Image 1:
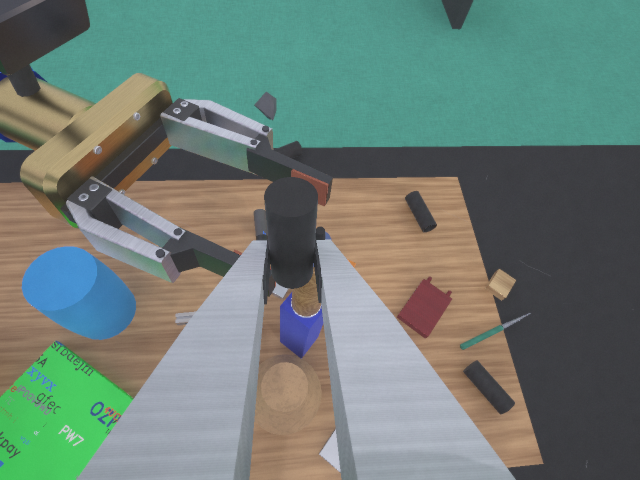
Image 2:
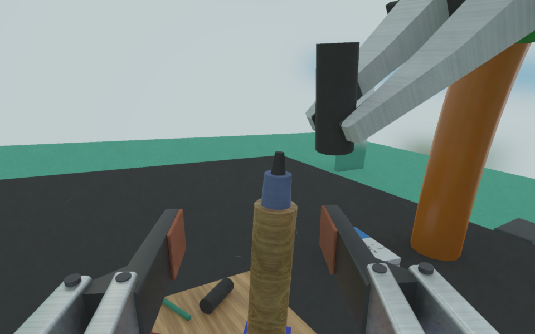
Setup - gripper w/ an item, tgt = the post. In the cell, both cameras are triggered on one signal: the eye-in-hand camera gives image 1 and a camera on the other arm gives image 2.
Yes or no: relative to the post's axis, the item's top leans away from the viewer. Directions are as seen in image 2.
No

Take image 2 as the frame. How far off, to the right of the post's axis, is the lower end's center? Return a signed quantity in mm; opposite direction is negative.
26.8

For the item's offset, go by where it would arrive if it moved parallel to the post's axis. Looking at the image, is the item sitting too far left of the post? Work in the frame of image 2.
No

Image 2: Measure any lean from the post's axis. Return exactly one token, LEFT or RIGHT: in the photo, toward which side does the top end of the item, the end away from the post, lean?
LEFT
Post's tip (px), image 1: x=320, y=230
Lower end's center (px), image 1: x=292, y=270
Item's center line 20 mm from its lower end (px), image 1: x=291, y=245
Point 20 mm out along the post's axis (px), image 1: x=324, y=208
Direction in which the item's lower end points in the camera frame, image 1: [-0.04, 0.57, 0.82]
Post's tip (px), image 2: x=279, y=152
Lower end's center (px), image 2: x=334, y=149
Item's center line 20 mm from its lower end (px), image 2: x=335, y=109
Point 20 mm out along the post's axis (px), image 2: x=282, y=111
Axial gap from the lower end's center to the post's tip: 3.1 mm
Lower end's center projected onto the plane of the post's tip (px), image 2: x=333, y=155
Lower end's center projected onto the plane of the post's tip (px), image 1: x=292, y=273
